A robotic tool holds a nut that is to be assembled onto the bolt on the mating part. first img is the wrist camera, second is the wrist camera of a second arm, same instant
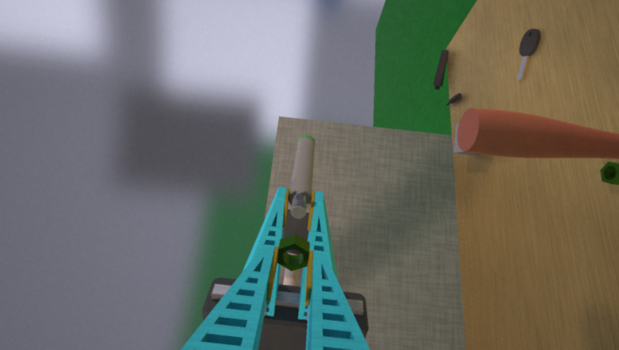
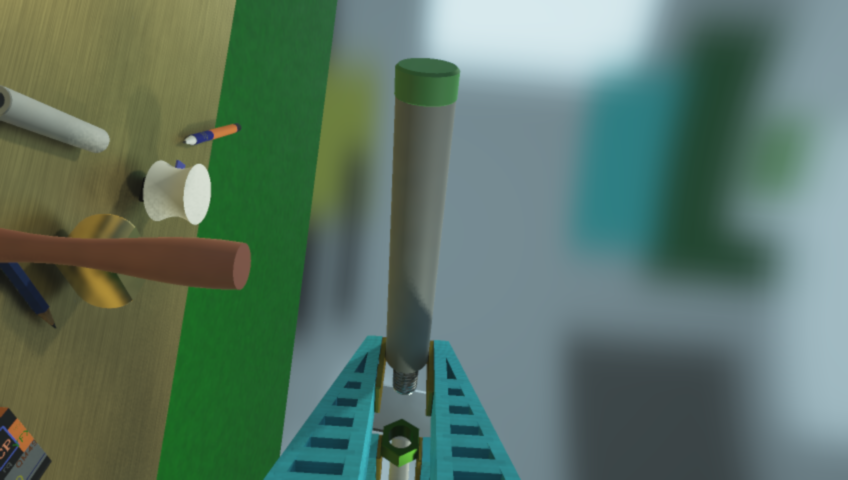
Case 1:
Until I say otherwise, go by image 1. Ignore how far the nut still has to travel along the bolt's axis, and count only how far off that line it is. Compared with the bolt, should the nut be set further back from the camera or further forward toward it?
Further back

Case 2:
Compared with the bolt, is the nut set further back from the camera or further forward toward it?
Further forward
